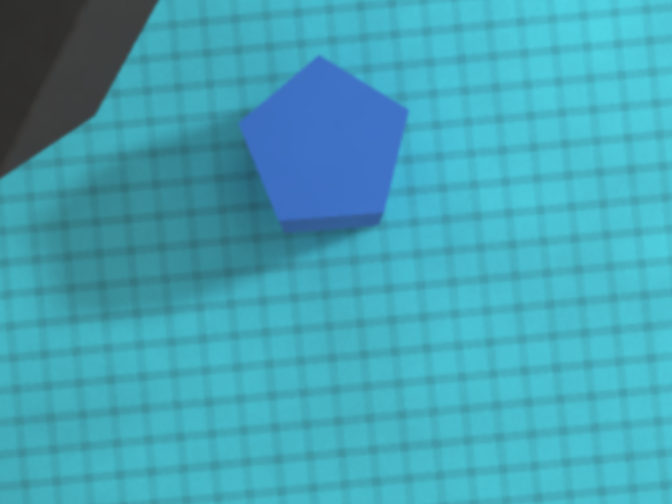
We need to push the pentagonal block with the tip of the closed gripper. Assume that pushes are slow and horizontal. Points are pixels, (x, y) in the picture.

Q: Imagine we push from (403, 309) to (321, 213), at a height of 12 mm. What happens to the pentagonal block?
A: It slides, and turns clockwise by about 20° (seen from above).
